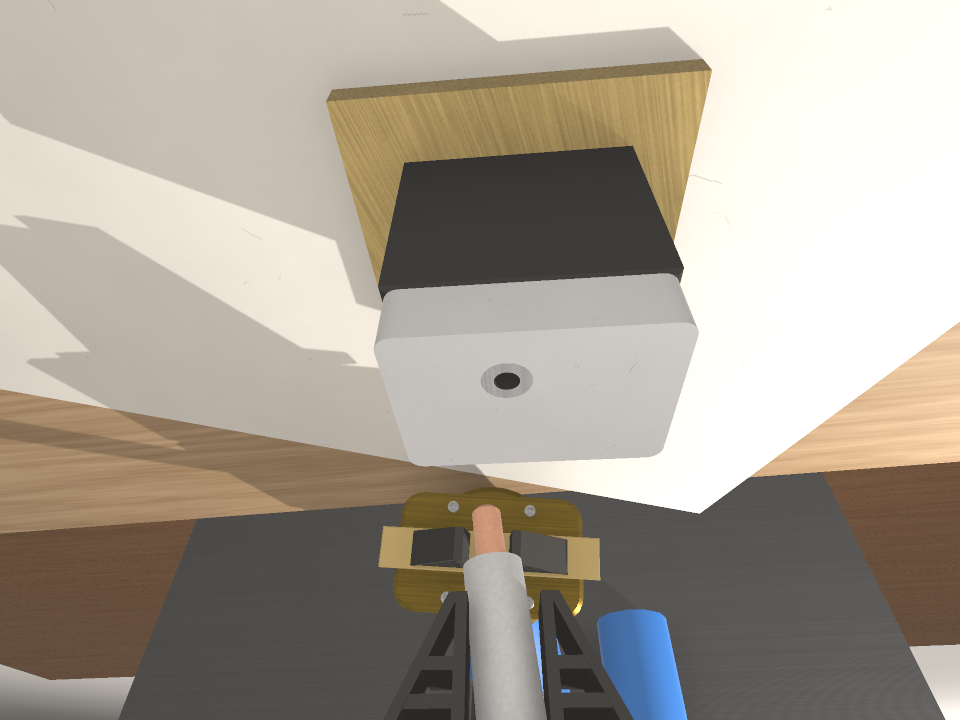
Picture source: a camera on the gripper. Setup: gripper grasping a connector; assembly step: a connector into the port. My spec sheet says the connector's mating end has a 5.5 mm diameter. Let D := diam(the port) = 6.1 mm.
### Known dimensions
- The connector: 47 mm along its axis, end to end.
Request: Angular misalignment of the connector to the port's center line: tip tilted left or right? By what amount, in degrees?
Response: left, 6°
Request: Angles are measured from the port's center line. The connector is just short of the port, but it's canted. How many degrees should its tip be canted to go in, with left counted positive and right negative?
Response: -6°
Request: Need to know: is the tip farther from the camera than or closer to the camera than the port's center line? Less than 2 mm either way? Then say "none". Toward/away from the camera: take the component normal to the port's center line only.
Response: farther
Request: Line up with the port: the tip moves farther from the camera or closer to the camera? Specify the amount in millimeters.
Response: closer, 3.1 mm
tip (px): (485, 509)
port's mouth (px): (506, 381)
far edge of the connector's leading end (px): (485, 513)
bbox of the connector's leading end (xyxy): [475, 504, 495, 513]
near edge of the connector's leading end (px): (485, 504)
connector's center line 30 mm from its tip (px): (506, 683)
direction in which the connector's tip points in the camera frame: [-0.11, -0.73, 0.67]
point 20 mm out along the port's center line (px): (509, 455)
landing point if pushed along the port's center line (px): (485, 390)
